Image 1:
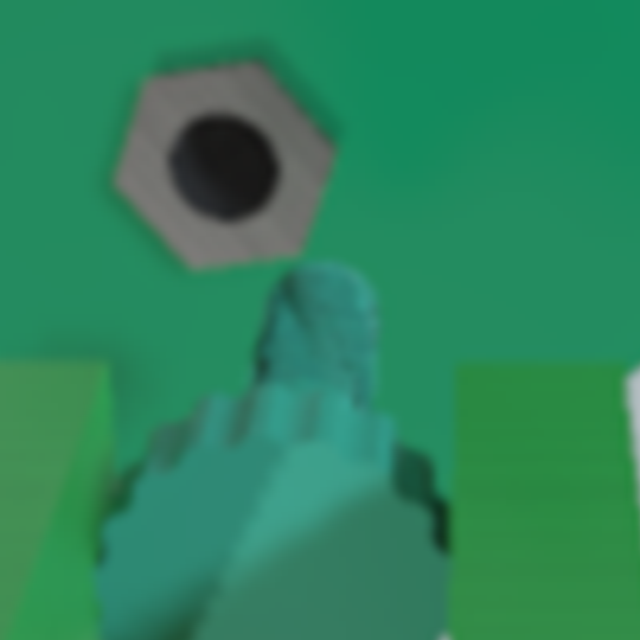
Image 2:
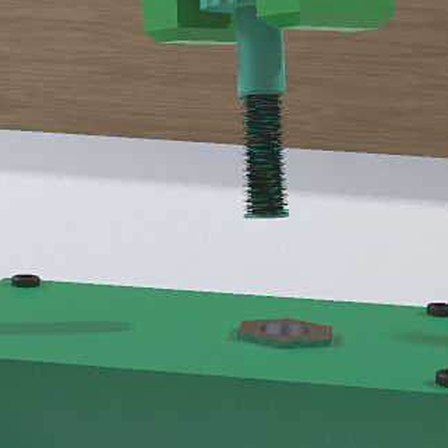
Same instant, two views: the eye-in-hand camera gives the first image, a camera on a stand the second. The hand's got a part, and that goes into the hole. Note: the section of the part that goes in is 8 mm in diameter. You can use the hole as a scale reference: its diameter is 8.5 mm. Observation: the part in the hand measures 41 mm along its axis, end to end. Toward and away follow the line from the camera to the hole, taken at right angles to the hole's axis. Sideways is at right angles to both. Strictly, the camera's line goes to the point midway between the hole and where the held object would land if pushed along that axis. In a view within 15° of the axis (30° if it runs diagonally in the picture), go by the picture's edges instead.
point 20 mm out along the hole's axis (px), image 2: (291,203)
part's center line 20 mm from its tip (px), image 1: (301,436)
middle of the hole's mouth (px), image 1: (224,168)
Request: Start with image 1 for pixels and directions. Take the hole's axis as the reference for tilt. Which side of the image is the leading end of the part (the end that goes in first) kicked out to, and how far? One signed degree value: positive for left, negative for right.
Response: 6°
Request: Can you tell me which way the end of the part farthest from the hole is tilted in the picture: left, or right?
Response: Right
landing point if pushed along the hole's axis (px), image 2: (262,314)
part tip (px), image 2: (266,217)
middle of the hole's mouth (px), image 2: (285,329)
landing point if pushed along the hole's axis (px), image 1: (361,235)
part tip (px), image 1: (322,314)
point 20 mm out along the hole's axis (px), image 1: (158,261)
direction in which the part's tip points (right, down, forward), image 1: [0.00, -0.46, 0.89]
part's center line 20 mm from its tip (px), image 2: (262,95)
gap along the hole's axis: 16.2 mm
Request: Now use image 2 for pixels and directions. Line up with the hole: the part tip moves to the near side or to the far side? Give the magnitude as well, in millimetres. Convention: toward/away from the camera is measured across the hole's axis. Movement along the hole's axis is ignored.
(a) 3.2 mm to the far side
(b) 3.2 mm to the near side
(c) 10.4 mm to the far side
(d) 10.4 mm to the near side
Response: d
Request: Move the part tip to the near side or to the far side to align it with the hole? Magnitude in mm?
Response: 10.4 mm to the near side
